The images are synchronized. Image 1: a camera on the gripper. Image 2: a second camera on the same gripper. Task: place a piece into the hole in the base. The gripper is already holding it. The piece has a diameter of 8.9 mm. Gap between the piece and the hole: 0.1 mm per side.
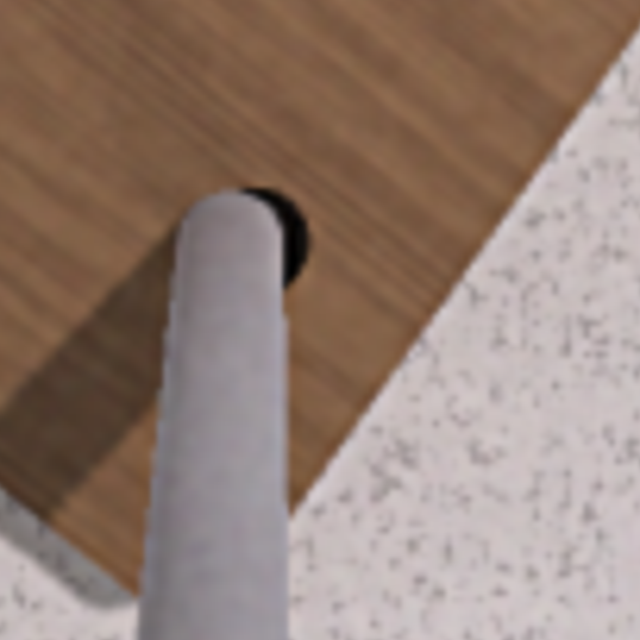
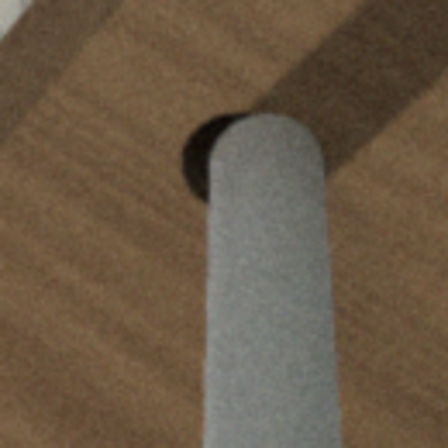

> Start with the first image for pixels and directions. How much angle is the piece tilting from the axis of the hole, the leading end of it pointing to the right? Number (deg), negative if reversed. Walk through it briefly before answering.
Leading end at [230, 245]
50 mm back along its center line: [219, 487]
If it were straight, that would be at [237, 403]
The difference has a component of 17.2 px to the left
At about 15.25 px/mm, that's 17.2 / 15.25 = 1.1 mm
Its back end leans asin(1.1 / 50) = 1° that way, so its leading end points to the right
Final answer: 1
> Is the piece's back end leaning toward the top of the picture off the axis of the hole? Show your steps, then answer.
Leading end at [230, 245]
50 mm back along its center line: [219, 487]
If it were straight, that would be at [237, 403]
The difference has a component of 84.9 px toward the bottom of the picture
At about 16.11 px/mm, that's 84.9 / 16.11 = 5.3 mm
Its back end leans asin(5.3 / 50) = 6° that way, so its leading end points toward the top of the picture
Final answer: no
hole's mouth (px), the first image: [256, 243]
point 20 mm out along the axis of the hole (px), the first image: [261, 297]
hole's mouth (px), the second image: [238, 162]
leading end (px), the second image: [266, 166]
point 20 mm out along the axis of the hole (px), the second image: [231, 315]
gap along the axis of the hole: 0.6 mm
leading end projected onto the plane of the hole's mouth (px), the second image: [266, 162]
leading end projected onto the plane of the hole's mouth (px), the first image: [229, 243]
